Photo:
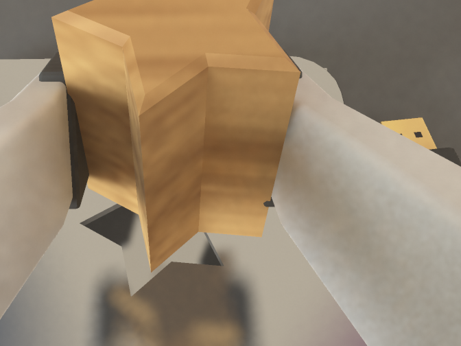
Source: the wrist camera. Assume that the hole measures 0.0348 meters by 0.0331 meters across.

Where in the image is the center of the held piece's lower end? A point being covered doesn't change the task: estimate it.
(180, 190)
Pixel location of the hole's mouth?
(157, 222)
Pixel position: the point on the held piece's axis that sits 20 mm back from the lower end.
(181, 130)
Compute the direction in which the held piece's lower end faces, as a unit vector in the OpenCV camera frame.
[0.02, 0.65, 0.76]
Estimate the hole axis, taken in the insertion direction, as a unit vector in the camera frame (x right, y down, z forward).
[0.02, 0.64, 0.77]
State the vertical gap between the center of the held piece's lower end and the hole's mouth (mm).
24.8
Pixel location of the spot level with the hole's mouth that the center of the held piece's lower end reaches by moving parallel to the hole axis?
(180, 245)
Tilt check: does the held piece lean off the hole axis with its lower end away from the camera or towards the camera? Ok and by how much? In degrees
0 degrees
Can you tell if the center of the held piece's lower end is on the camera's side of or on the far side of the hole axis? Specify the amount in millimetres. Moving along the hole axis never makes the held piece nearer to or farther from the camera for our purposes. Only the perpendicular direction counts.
5.9 mm to the camera's side
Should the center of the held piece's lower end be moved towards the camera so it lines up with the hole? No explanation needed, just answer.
No
